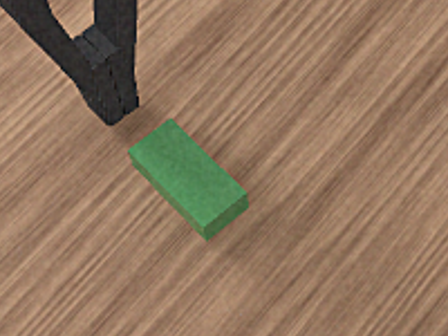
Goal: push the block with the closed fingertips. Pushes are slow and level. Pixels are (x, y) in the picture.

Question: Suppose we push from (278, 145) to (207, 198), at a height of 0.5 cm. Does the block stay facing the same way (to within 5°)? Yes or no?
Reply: No
